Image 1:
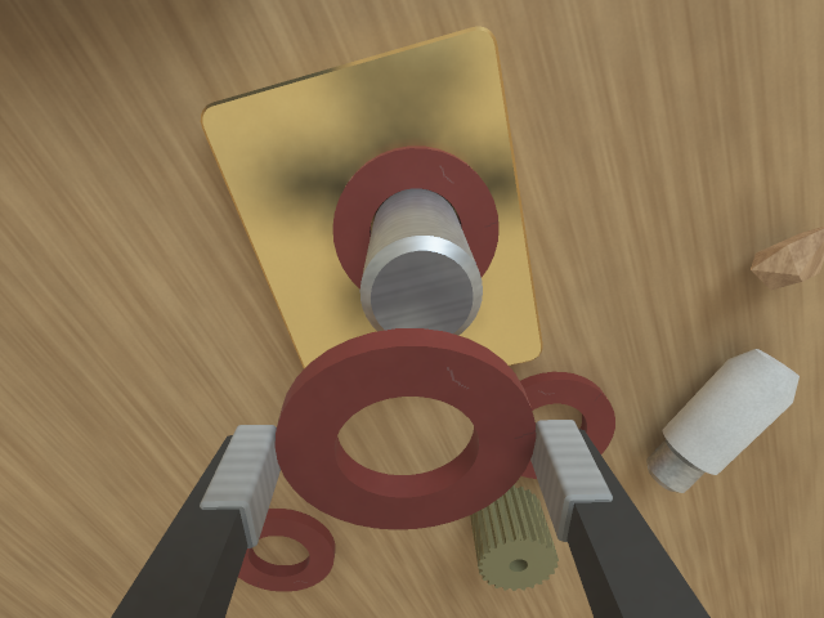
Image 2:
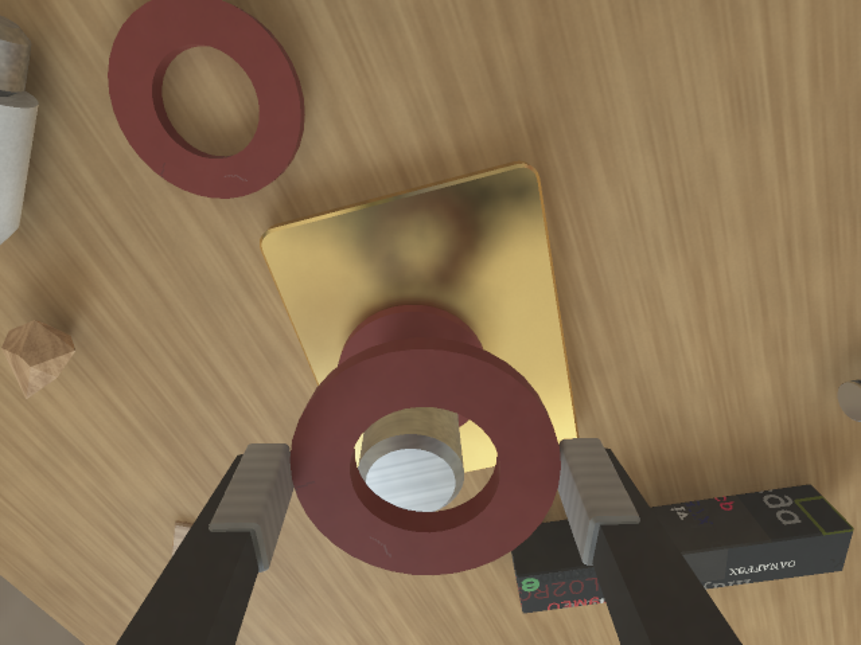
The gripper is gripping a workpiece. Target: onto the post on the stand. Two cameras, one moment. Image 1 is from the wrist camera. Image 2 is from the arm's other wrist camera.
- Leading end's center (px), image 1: x=406, y=429
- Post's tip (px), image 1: x=421, y=299
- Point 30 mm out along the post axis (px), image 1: x=431, y=404
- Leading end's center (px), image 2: x=425, y=454
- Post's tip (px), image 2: x=410, y=483
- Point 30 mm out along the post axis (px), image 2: x=407, y=633
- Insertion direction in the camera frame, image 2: [-0.02, -0.44, 0.90]
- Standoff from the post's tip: 12.5 mm
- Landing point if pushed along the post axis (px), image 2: x=425, y=409
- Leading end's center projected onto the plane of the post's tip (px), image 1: x=405, y=386

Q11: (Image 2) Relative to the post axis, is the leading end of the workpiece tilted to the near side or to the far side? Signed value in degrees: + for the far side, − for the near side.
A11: 6

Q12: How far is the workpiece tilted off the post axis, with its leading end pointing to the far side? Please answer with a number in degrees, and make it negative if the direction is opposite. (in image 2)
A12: 6

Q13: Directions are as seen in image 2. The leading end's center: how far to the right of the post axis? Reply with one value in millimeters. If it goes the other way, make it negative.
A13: 2.7

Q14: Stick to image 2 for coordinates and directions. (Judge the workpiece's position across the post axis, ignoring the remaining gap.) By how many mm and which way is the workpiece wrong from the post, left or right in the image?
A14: 2.7 mm right

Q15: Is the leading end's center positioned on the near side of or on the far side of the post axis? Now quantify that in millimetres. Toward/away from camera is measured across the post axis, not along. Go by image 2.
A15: Near side, 18.5 mm

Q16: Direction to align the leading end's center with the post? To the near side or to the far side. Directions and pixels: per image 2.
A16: Far side

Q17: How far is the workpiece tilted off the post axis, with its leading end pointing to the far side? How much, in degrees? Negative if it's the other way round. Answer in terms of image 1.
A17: -6

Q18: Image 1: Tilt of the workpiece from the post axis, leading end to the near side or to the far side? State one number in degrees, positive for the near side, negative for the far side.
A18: 6
